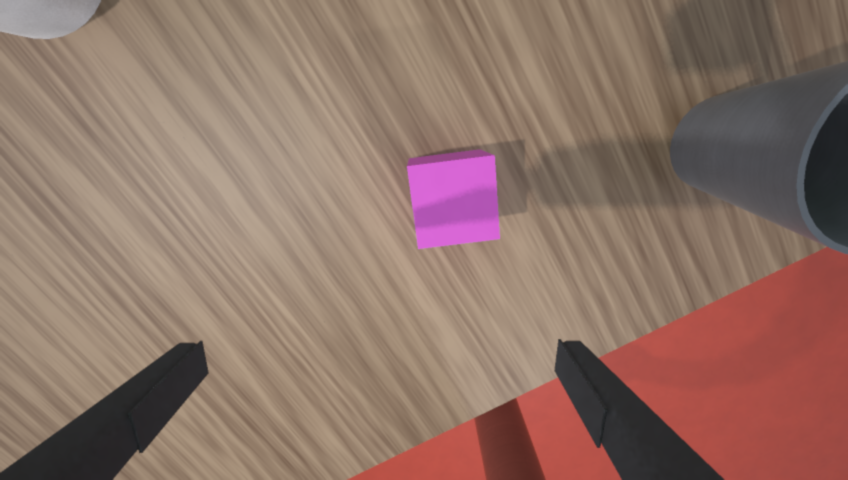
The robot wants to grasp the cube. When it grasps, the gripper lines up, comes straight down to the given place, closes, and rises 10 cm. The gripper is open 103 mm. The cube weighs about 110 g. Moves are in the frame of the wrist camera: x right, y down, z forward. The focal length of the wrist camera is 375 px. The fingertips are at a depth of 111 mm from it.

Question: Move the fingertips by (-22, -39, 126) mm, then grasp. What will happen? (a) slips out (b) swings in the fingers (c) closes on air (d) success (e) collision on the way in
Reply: e
